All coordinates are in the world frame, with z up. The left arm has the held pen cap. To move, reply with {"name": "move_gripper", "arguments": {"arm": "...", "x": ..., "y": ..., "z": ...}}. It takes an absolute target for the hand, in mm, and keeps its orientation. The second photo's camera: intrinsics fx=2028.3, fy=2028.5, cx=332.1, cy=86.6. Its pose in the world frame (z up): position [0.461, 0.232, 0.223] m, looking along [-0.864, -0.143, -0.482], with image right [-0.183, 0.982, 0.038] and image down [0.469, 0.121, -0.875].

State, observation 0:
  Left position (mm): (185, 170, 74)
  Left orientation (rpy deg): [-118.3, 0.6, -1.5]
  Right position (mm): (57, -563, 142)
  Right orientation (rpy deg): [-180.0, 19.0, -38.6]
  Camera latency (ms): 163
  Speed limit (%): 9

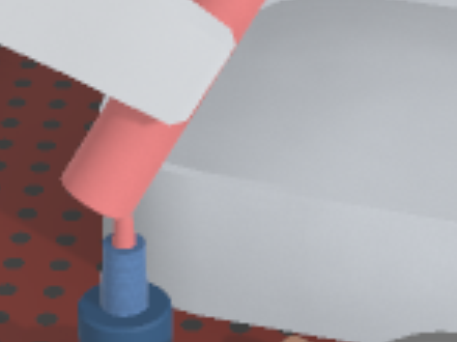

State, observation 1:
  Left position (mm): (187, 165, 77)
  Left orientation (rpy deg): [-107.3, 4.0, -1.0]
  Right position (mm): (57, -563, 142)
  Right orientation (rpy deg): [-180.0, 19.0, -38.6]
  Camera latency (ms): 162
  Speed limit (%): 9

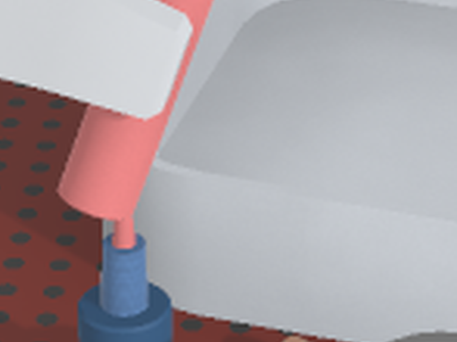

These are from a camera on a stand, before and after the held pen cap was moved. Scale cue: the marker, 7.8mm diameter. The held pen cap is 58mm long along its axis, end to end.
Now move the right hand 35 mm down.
{"name": "move_gripper", "arguments": {"arm": "right", "x": 57, "y": -563, "z": 107}}

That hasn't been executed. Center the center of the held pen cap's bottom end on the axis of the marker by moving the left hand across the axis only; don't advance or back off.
{"name": "move_gripper", "arguments": {"arm": "left", "x": 182, "y": 168, "z": 77}}

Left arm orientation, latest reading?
[-107.3, 4.0, -1.0]
